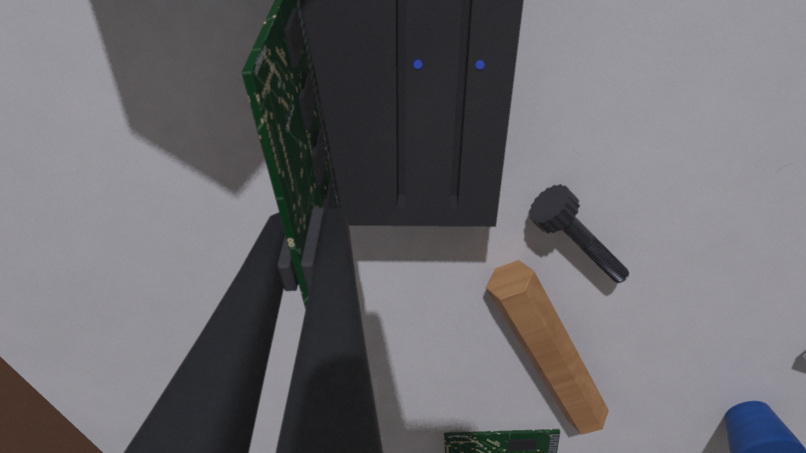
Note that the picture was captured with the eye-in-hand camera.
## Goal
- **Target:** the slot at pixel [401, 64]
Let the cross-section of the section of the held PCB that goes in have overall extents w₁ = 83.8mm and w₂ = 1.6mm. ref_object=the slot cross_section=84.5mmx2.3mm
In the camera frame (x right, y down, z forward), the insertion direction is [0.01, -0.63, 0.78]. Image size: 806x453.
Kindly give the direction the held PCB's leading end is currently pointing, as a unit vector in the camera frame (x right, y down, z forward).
[-0.01, -0.62, 0.79]
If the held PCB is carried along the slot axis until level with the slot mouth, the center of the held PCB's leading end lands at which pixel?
[325, 140]
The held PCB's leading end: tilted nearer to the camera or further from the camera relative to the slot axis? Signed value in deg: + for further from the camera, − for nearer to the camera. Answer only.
1
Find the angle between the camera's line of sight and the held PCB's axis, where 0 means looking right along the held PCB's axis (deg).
31°
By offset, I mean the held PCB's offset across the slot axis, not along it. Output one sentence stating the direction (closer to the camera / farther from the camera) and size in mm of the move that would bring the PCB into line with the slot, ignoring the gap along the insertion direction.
Move it 24 mm closer to the camera.
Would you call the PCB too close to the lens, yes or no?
No
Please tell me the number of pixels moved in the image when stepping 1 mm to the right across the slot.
4.3
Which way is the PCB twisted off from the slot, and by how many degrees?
Counterclockwise, 5°
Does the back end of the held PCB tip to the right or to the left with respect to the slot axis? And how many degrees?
right, 1°
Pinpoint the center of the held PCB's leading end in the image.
[324, 143]
